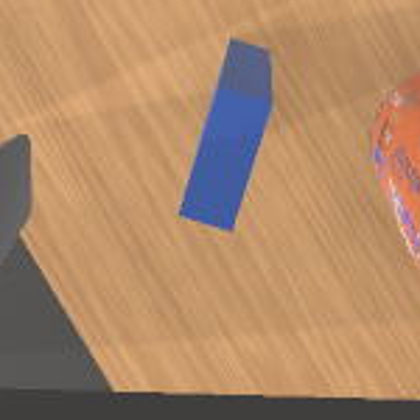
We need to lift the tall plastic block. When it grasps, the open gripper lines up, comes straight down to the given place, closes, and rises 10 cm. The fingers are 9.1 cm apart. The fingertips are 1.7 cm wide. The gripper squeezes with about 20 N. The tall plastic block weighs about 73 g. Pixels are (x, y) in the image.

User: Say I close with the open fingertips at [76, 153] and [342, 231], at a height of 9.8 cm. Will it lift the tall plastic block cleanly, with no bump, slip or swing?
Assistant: No.
